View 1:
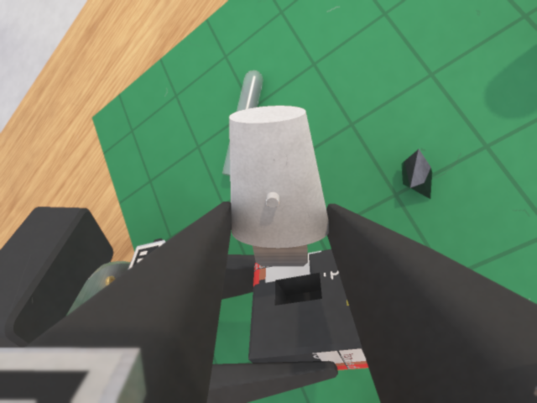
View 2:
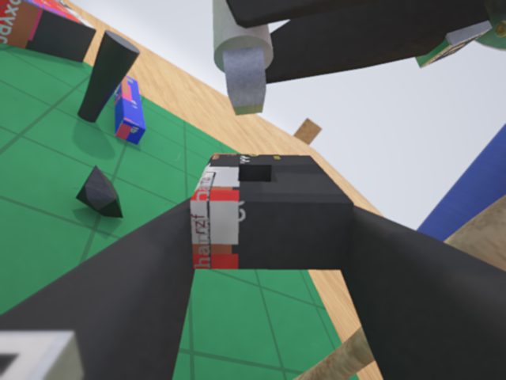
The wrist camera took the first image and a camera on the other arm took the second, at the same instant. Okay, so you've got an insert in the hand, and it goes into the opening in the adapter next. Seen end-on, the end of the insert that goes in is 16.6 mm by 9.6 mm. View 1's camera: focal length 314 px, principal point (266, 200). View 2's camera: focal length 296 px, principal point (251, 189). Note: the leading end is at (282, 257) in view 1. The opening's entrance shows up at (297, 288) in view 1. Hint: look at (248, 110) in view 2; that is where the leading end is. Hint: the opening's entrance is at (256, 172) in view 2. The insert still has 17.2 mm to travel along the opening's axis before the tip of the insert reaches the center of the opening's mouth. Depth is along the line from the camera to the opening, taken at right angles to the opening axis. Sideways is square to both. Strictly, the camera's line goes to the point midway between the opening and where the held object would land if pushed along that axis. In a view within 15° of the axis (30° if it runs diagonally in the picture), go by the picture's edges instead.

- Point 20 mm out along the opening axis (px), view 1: (279, 259)
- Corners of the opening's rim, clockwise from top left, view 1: (275, 279), (319, 272), (322, 298), (274, 305)
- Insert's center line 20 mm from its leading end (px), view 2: (241, 33)
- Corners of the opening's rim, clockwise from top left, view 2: (238, 164), (271, 164), (277, 182), (237, 181)
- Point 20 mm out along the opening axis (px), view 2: (258, 99)
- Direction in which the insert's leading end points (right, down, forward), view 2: [0.10, 0.99, 0.09]
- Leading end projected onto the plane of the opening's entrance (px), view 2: (247, 171)
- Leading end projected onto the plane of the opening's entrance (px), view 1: (298, 282)
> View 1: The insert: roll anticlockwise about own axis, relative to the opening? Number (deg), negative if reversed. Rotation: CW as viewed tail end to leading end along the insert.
-1
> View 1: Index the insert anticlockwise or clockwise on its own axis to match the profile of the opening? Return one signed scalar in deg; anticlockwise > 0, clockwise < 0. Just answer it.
1
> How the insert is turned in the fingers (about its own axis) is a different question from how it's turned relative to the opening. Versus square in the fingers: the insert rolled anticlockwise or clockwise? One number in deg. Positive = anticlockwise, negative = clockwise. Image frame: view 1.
-6
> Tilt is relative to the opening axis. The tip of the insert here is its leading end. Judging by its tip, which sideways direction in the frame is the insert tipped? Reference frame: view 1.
Left
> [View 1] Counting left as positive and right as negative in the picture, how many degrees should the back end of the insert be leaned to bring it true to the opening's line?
16°
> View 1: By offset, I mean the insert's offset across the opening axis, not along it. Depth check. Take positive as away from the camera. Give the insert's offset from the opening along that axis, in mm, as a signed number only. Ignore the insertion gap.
+2
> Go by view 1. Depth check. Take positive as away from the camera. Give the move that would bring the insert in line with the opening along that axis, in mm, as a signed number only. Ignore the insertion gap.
-2
